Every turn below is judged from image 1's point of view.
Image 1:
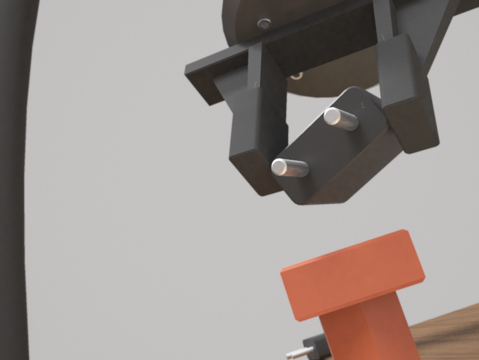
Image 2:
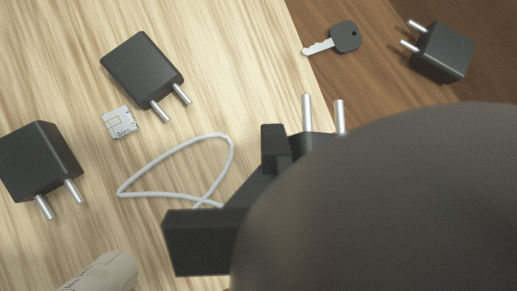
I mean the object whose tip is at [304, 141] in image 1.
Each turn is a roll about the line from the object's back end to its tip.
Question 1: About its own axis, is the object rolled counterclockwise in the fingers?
Yes
